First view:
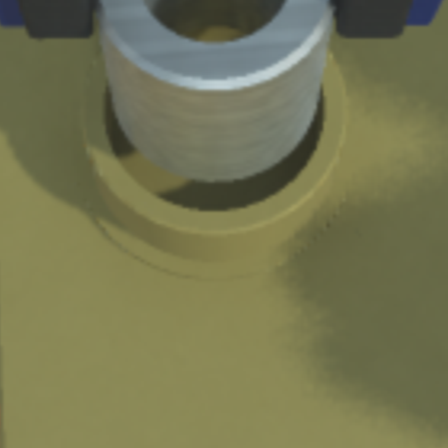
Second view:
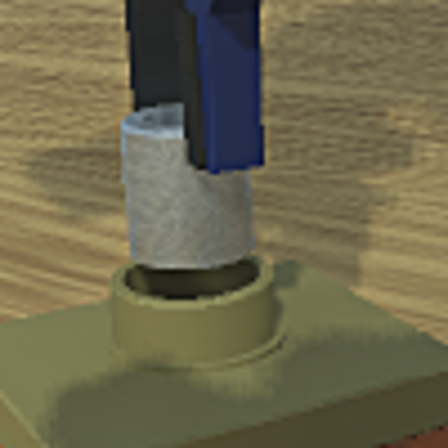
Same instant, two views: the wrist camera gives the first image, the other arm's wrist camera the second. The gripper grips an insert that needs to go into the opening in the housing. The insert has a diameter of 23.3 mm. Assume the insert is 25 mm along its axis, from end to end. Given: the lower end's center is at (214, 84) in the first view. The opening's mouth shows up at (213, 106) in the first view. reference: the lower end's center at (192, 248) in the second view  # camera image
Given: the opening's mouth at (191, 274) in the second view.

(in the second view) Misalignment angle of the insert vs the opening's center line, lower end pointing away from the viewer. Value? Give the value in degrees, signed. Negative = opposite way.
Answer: 0

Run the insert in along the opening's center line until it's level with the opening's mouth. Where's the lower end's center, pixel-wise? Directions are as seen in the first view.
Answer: (214, 103)

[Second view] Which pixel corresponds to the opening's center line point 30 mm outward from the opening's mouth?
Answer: (181, 118)

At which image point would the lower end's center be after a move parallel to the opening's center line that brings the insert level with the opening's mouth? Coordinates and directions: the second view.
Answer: (193, 274)

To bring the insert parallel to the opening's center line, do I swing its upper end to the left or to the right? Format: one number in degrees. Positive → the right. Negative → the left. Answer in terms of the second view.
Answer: 0

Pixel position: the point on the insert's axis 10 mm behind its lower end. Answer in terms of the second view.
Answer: (188, 196)

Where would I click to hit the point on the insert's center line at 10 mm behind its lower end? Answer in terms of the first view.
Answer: (214, 45)
